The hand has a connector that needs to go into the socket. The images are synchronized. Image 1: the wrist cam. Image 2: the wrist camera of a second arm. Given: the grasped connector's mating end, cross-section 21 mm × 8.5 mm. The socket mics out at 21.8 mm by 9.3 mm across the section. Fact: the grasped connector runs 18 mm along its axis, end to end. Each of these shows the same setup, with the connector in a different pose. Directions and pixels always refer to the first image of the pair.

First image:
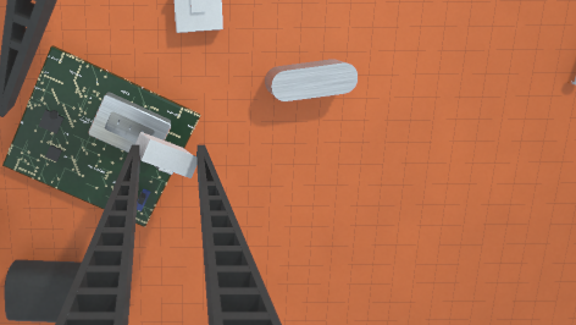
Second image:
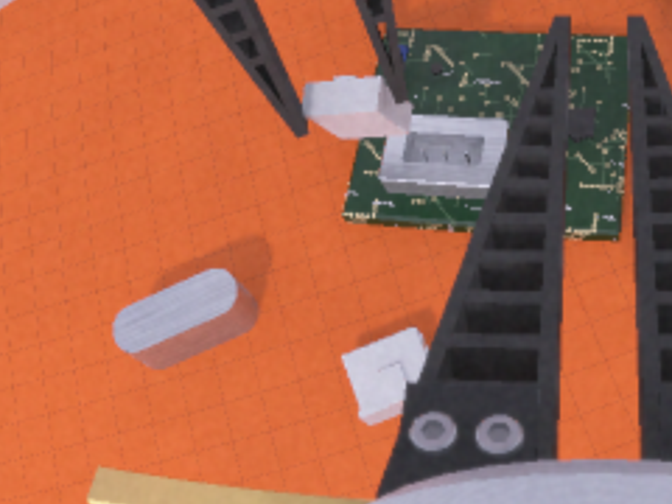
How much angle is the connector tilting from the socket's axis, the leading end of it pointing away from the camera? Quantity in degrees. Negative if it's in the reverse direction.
+6.0

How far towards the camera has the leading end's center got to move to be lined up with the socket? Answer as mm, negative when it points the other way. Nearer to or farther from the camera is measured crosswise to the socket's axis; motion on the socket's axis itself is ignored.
+1.6

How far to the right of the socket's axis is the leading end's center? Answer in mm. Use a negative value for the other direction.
+14.1

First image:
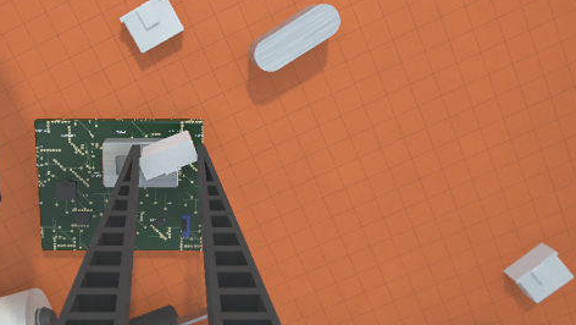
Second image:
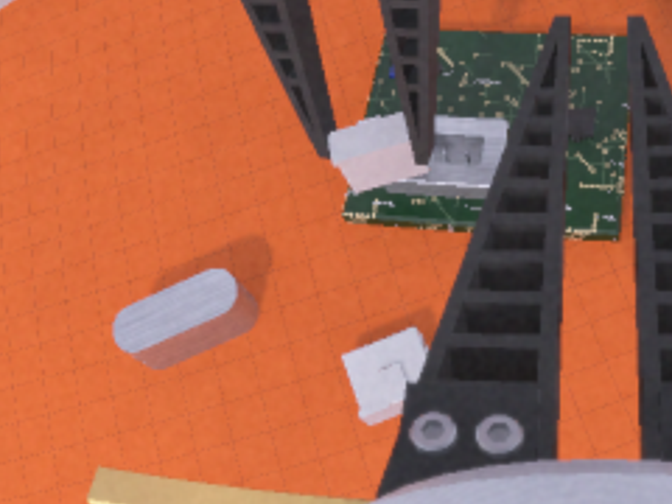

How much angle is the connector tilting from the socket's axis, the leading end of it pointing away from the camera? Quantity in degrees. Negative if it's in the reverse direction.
-1.2

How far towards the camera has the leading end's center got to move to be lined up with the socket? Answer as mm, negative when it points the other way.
-10.8

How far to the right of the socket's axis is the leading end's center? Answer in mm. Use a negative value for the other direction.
+11.1
